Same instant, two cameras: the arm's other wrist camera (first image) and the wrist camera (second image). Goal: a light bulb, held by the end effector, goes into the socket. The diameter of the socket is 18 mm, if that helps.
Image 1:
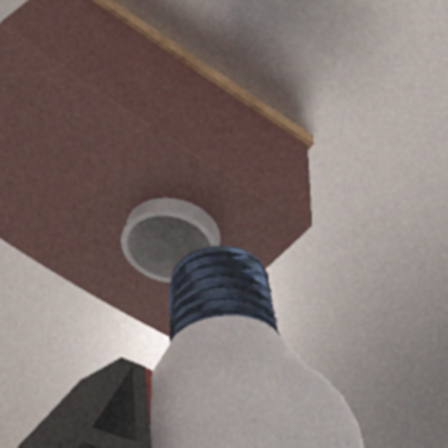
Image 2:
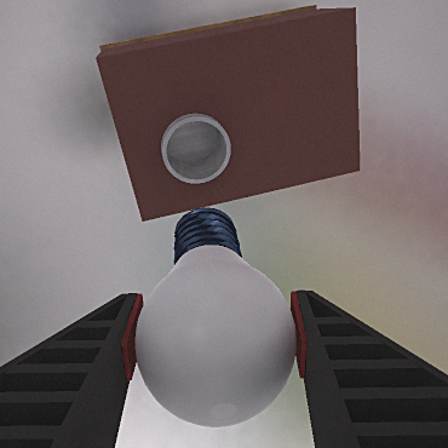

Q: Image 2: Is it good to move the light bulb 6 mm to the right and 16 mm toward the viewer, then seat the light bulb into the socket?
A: Not yet. Tilt the light bulb's rear end 7 degrees to the right and 6 degrees toward the viewer, pivoting on its leading end. Then make that move, and guide it straight in.
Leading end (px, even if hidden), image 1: x=218, y=279
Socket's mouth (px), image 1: x=169, y=248
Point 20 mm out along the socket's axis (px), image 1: x=150, y=317
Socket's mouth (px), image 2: x=196, y=151
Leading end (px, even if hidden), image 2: x=205, y=232
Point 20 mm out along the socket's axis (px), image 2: x=207, y=173
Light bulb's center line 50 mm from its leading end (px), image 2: x=222, y=399
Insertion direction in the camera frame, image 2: [-0.19, -0.40, 0.90]
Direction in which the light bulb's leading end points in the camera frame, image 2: [-0.10, -0.53, 0.84]
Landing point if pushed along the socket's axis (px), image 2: x=196, y=203
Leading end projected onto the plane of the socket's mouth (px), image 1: x=228, y=210
